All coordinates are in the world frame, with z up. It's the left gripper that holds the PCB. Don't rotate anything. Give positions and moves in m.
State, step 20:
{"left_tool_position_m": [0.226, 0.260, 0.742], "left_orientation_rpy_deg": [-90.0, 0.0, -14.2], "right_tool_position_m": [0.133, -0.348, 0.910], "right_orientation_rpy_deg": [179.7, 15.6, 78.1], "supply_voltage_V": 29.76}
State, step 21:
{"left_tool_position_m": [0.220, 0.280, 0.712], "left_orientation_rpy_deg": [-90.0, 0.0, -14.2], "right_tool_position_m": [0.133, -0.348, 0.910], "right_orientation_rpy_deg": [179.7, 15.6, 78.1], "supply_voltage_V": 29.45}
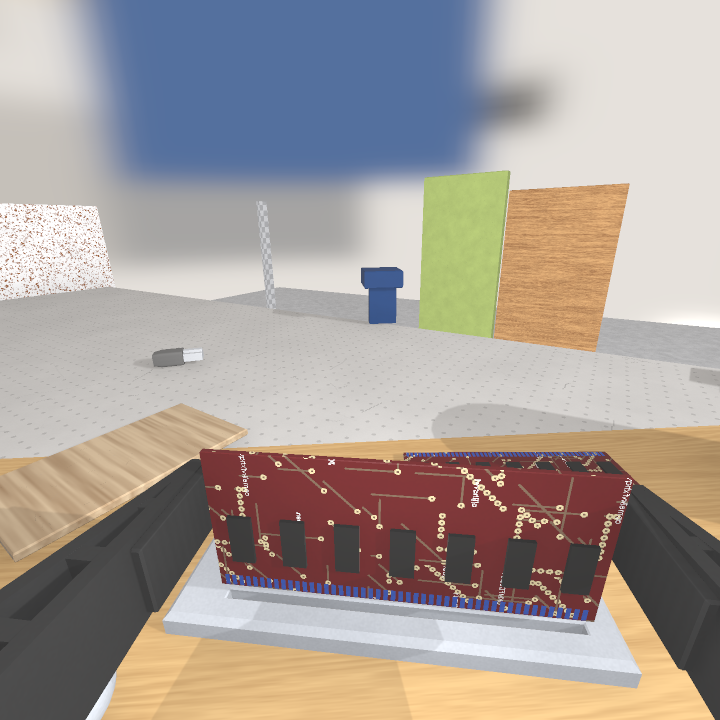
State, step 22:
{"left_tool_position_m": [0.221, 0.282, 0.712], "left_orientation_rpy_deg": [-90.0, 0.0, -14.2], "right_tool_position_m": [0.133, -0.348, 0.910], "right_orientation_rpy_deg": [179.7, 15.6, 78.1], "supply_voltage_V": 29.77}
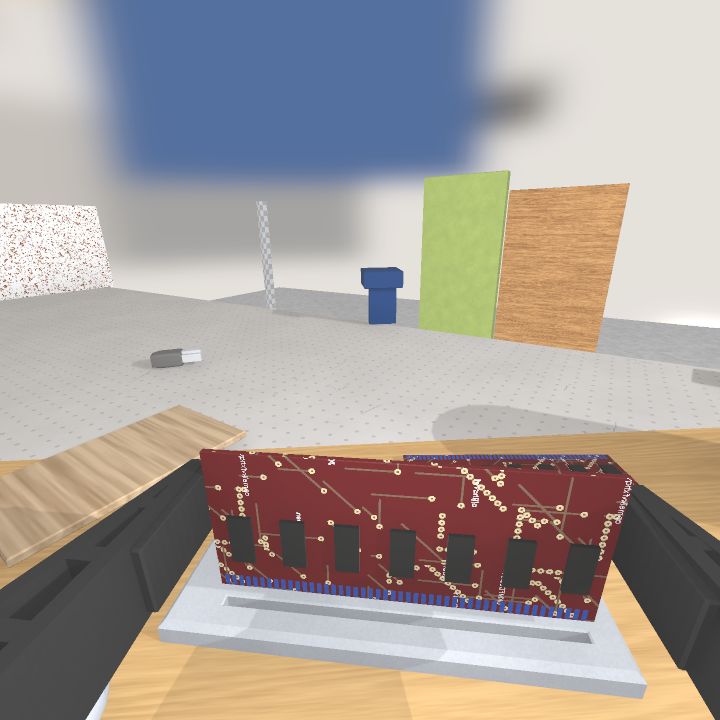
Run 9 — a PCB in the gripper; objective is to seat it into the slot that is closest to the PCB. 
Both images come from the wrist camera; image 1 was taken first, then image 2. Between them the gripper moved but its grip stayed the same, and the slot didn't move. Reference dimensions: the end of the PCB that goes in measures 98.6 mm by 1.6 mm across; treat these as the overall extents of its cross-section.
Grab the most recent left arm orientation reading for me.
[-90.0, 0.0, -14.2]
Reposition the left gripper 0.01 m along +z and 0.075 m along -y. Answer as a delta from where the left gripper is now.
[0.000, -0.075, 0.010]
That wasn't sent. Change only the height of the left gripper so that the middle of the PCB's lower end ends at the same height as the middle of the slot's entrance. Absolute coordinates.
[0.221, 0.282, 0.705]
